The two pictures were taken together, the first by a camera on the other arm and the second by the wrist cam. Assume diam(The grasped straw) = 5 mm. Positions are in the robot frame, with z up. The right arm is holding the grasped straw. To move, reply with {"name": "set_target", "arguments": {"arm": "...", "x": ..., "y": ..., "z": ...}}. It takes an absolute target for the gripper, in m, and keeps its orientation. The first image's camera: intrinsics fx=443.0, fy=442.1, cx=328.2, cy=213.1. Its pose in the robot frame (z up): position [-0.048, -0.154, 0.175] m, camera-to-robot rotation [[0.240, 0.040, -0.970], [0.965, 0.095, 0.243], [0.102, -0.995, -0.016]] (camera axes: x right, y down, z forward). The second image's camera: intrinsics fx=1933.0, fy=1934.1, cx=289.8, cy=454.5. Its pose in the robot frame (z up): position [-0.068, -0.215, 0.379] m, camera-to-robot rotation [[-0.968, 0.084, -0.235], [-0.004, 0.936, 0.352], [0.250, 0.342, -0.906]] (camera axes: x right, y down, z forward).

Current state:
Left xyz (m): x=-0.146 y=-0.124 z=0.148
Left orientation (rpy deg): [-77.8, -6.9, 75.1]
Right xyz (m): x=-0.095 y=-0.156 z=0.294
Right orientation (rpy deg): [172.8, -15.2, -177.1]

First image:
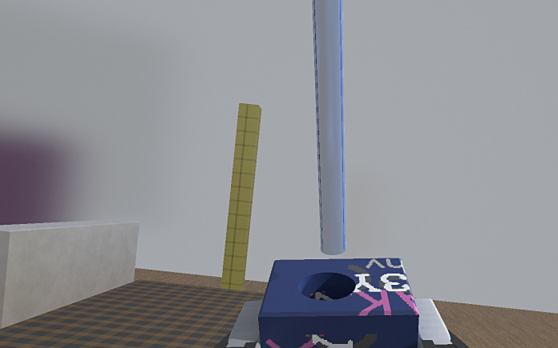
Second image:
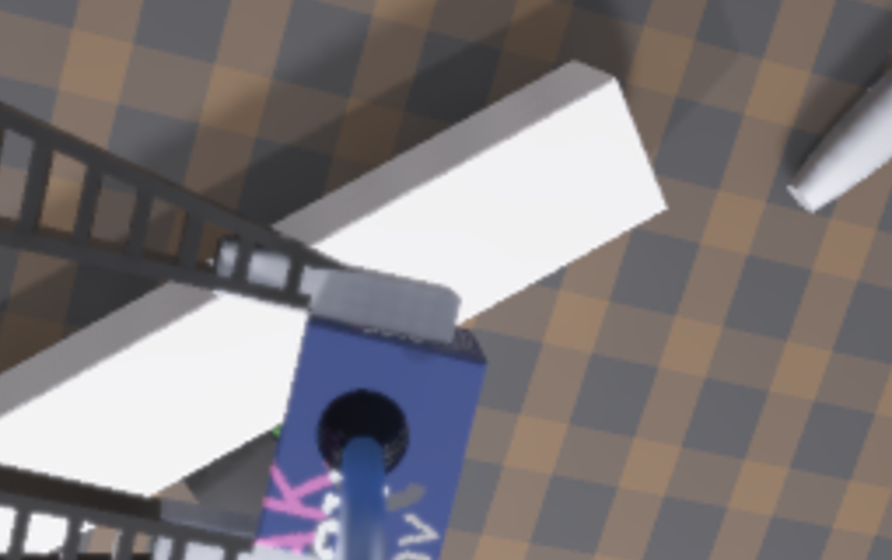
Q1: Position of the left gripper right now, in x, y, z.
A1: x=-0.146 y=-0.124 z=0.148
